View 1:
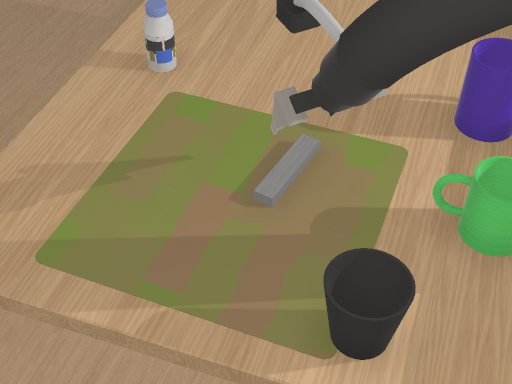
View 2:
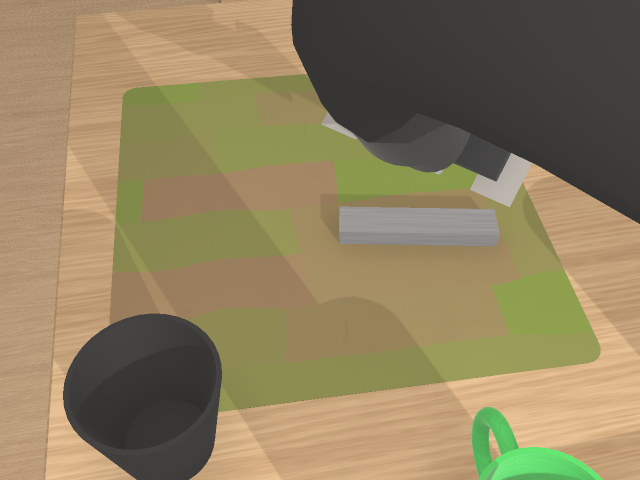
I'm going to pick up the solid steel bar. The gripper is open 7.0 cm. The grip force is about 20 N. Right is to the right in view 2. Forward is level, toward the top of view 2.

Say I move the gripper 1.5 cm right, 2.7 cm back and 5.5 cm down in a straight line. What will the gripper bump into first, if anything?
Nothing
